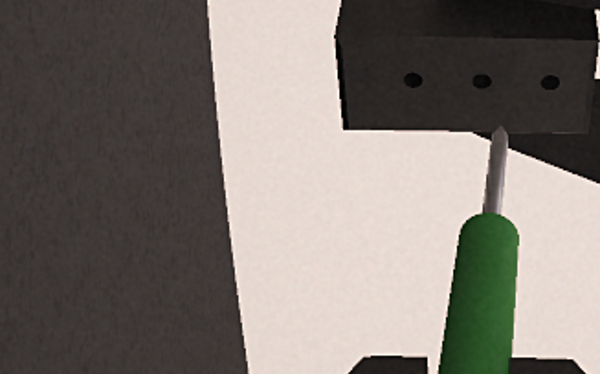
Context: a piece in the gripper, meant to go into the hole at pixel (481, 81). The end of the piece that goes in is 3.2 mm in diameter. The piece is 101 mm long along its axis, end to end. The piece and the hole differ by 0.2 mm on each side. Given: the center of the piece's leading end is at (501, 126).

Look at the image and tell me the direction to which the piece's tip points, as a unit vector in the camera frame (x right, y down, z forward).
[0.03, -0.46, 0.89]

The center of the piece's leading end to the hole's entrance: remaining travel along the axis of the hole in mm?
2.9 mm

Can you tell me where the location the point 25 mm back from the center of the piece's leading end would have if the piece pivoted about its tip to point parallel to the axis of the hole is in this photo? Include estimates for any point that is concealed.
(502, 222)

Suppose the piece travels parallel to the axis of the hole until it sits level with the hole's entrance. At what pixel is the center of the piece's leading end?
(500, 116)

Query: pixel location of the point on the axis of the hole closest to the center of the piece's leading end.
(481, 91)

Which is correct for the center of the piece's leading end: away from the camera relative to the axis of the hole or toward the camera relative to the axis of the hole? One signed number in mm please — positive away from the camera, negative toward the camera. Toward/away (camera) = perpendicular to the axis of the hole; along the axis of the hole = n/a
+8.8

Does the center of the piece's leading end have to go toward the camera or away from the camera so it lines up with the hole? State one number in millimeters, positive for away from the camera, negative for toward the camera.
-8.8

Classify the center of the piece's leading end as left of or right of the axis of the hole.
right

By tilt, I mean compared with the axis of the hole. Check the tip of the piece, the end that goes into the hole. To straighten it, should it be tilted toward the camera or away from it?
Toward the camera

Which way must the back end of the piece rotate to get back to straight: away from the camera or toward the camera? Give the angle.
Away from the camera, 15.9°

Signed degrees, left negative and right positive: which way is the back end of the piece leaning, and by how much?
-3.3°

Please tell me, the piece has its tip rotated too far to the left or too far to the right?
Too far to the right.
